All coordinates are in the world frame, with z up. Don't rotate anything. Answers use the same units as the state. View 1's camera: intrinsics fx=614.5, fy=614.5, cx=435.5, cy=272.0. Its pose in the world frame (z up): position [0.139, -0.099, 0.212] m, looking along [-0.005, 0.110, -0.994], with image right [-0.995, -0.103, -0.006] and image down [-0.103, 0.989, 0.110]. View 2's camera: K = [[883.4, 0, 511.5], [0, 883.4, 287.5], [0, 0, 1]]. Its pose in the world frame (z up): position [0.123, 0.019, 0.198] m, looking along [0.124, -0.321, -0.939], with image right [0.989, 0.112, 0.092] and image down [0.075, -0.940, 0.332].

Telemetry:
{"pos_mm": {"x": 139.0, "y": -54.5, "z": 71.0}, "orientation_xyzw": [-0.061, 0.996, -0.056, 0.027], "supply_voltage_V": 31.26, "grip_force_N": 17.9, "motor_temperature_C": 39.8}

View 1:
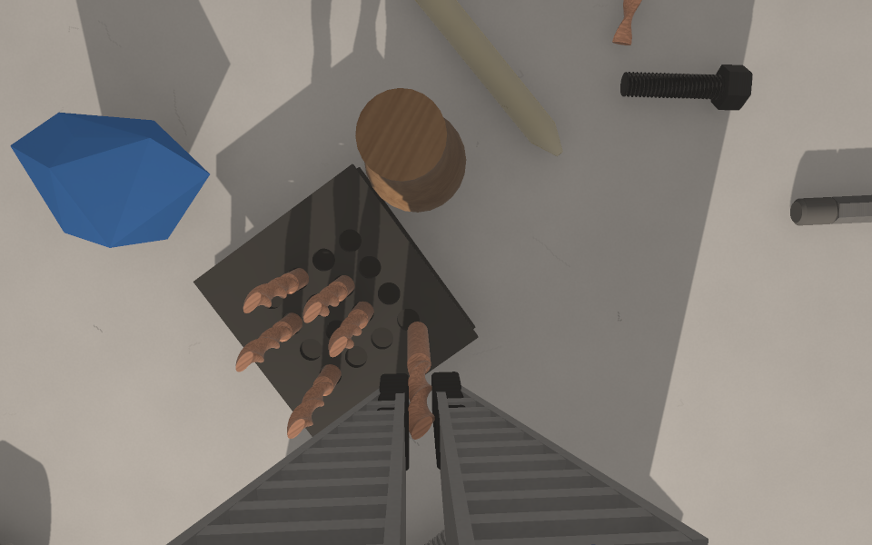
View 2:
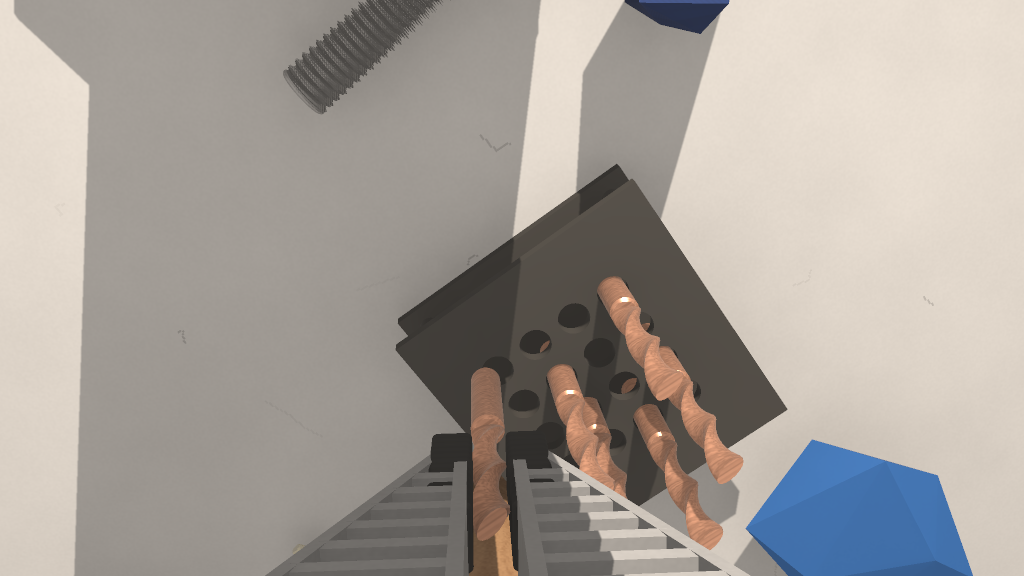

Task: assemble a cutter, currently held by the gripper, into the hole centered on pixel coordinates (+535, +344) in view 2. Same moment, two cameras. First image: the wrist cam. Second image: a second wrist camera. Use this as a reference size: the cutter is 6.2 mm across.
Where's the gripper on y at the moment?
-54.5

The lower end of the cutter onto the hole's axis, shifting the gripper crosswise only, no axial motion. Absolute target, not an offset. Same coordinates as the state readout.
{"x": 150.2, "y": -49.1, "z": 71.0}

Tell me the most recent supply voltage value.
31.26 V

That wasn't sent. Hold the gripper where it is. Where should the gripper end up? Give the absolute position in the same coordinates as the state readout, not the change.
{"x": 139.0, "y": -54.5, "z": 71.0}
